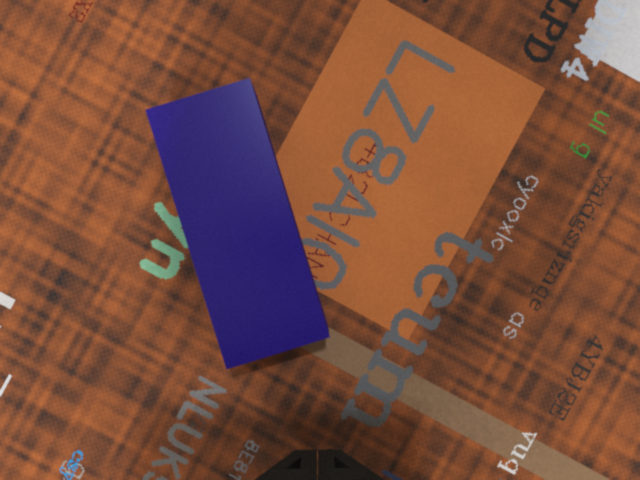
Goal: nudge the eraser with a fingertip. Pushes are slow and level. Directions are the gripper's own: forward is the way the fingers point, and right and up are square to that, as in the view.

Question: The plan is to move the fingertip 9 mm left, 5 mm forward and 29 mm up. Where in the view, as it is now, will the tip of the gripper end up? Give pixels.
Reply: (275, 334)

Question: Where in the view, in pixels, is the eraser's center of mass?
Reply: (242, 224)

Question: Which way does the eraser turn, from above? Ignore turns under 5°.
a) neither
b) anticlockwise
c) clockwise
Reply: a
